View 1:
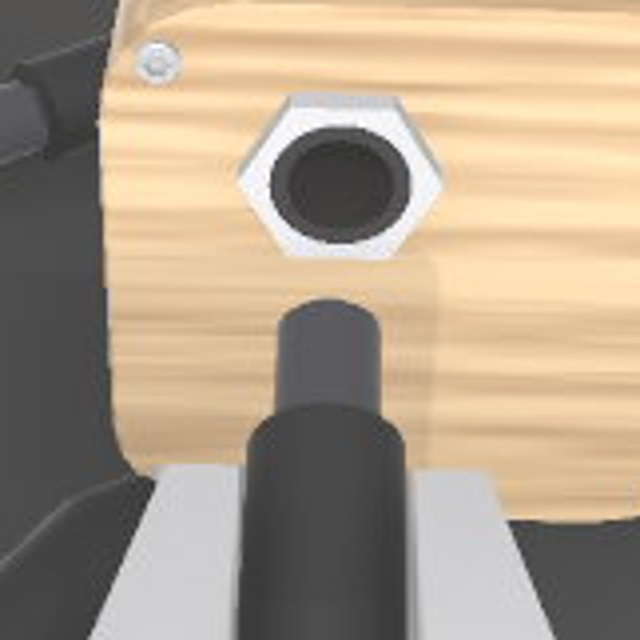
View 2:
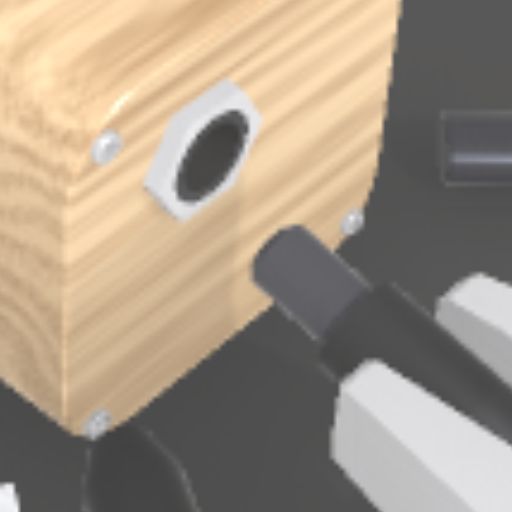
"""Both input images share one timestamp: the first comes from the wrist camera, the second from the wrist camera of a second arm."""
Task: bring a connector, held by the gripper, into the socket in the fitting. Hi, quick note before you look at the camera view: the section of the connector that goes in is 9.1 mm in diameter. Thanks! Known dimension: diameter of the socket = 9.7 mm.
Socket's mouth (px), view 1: [340, 185]
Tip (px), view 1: [329, 322]
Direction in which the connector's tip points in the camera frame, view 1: [-0.01, -0.70, 0.71]
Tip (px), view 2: [270, 247]
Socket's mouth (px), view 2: [211, 156]
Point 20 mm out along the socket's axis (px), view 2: [339, 243]
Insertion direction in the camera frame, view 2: [-0.75, -0.49, 0.45]
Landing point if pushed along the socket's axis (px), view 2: [204, 201]
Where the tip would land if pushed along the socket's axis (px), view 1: [330, 249]
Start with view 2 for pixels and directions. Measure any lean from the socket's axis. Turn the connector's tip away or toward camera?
away
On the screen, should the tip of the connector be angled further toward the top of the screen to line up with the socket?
No
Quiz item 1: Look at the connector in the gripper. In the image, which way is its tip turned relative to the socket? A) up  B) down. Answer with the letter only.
A
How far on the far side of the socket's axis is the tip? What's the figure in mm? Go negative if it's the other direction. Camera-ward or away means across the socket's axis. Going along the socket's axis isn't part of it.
5
